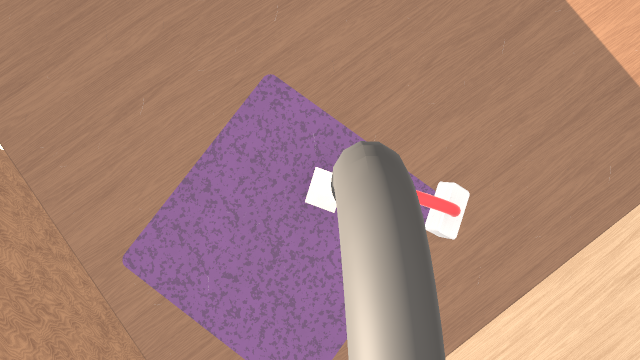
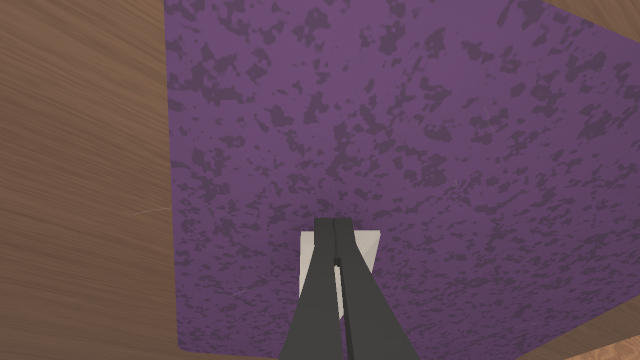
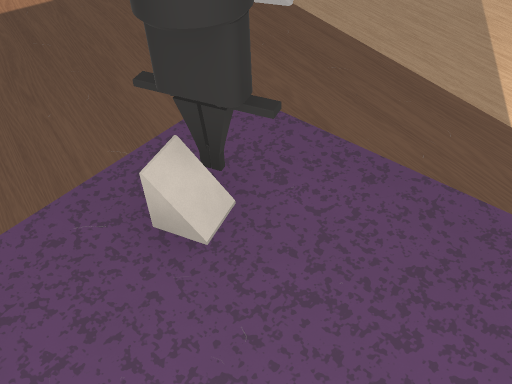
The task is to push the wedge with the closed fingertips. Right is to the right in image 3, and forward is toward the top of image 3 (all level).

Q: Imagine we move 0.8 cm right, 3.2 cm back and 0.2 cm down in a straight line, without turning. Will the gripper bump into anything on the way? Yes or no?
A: Yes
